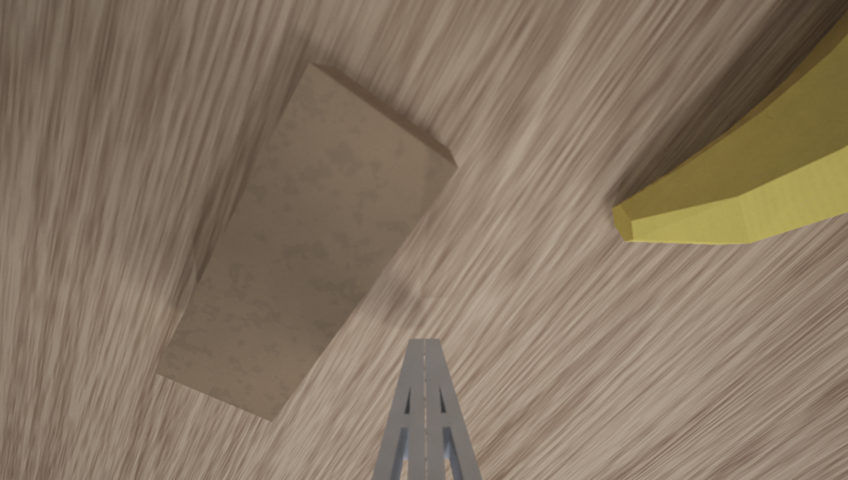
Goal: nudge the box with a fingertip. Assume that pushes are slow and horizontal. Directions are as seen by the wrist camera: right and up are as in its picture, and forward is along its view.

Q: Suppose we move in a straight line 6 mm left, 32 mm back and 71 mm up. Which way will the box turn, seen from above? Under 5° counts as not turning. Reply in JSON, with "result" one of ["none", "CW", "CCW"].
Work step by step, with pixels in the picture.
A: The push goes from (424, 349) to (391, 24).
In the picture, it goes mostly up.
The center of mass is at (300, 262).
The push's line passes right of the center of mass.
Pushing up, right of the center of mass, turns it counterclockwise.
Answer: {"result": "CCW"}
